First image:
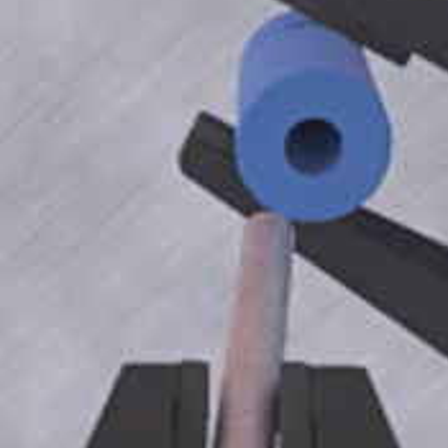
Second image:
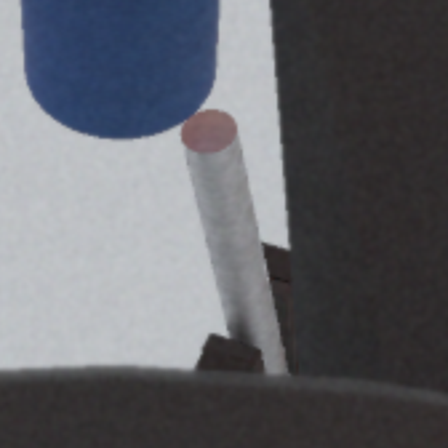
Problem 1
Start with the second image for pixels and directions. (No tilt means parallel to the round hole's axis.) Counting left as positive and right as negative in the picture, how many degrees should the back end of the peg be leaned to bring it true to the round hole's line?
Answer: 11°
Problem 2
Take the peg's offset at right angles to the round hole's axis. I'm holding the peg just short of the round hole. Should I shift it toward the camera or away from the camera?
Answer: I should shift it toward the camera.
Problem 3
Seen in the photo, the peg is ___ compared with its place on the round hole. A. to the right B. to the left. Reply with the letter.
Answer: A
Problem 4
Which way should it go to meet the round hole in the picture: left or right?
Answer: Left
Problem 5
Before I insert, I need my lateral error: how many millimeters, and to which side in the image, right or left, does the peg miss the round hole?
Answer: 7.7 mm, right
